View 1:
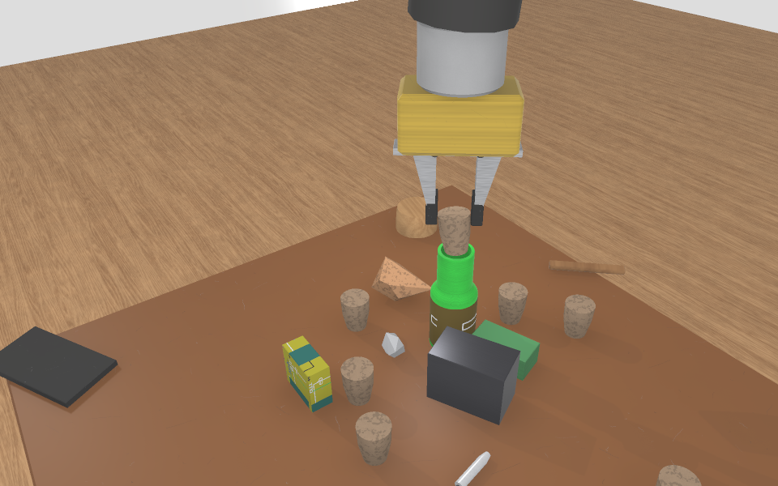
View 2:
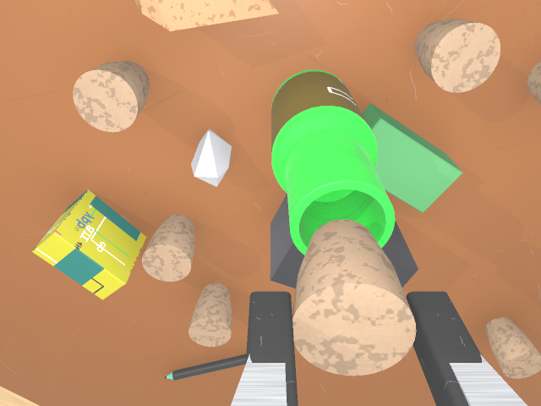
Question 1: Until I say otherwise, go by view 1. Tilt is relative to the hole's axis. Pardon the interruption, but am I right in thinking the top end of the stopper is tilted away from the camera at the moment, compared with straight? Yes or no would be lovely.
Yes

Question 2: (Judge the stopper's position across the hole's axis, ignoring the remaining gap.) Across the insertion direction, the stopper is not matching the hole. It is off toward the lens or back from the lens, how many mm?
Toward the lens, 5 mm.

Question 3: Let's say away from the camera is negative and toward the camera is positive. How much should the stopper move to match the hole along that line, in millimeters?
-5 mm

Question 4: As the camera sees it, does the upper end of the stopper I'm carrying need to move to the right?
Yes
